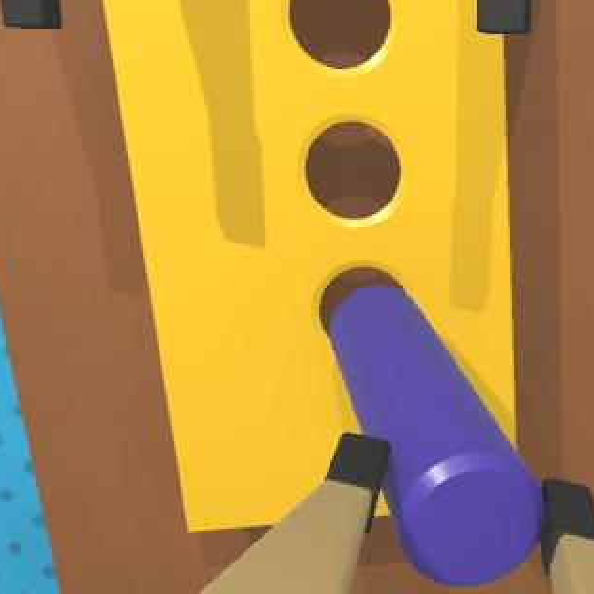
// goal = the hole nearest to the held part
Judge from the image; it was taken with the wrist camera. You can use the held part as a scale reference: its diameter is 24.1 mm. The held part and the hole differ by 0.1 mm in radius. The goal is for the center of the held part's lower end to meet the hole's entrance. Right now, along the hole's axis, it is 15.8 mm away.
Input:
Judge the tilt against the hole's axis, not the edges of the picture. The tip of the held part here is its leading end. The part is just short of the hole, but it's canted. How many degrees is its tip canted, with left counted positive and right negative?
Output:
+6.8°
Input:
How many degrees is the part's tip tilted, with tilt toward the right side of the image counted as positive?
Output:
-6.8°
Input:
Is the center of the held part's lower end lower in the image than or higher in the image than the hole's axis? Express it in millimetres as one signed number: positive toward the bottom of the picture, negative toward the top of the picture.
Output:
1
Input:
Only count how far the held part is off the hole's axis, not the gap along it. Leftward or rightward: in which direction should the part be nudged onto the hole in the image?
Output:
Leftward
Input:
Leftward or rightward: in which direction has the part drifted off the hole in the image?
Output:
Rightward
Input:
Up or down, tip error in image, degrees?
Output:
Up 2.4°
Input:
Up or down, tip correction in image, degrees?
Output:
Down 2.4°
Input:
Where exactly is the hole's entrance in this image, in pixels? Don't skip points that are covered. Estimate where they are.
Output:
(364, 312)
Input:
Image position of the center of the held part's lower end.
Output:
(376, 330)
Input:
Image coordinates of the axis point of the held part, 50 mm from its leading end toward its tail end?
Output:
(411, 399)
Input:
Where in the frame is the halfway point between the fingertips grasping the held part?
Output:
(463, 478)
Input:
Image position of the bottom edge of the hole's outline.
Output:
(366, 356)
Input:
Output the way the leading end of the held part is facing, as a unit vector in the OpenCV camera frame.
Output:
[-0.21, -0.39, 0.90]
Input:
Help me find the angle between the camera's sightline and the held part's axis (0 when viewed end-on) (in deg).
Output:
18.8°
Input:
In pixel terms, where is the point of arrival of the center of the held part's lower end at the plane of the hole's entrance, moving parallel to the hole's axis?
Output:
(375, 315)
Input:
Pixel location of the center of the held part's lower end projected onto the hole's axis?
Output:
(365, 327)
